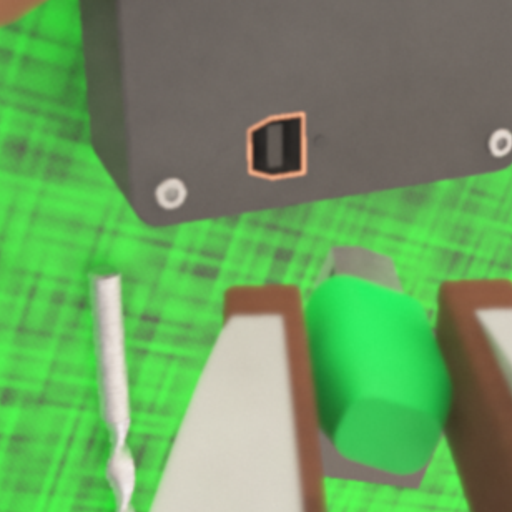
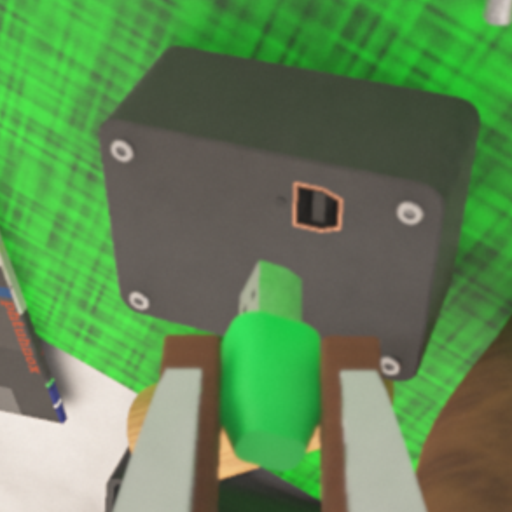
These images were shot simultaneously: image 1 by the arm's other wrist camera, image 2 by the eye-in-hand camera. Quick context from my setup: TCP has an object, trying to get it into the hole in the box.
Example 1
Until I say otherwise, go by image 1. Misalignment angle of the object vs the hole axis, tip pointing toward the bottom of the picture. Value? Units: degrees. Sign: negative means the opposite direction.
0
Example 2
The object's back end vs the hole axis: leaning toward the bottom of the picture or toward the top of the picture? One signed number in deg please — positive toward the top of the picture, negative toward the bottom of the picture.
0
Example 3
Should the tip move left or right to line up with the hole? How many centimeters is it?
right, 0.17 cm
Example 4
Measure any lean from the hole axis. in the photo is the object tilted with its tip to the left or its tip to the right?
right
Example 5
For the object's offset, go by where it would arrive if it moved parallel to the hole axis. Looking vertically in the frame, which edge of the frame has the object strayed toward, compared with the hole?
The bottom edge
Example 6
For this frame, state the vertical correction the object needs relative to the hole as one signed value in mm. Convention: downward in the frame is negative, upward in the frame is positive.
+7.1 mm
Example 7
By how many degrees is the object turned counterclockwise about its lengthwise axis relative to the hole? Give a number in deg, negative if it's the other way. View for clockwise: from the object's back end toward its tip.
-22
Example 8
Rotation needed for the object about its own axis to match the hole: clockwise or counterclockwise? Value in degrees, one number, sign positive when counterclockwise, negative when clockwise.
22
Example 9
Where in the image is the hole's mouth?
(276,147)
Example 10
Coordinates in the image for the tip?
(350,274)
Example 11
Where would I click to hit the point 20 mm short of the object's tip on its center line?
(370,361)
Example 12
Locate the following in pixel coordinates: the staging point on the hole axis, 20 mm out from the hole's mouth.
(334,194)
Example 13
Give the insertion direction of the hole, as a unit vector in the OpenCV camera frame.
[-0.33, -0.33, 0.88]
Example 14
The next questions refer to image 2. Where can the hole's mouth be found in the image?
(317,209)
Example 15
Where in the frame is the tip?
(271,284)
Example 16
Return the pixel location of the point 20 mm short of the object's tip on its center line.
(270,379)
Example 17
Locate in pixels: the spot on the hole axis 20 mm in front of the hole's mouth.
(279,280)
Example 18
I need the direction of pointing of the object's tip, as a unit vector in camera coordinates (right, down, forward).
[0.04, -0.73, 0.68]
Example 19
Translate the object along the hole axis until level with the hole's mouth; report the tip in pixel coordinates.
(329,178)
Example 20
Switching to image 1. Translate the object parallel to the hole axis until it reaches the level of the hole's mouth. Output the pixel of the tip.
(265,194)
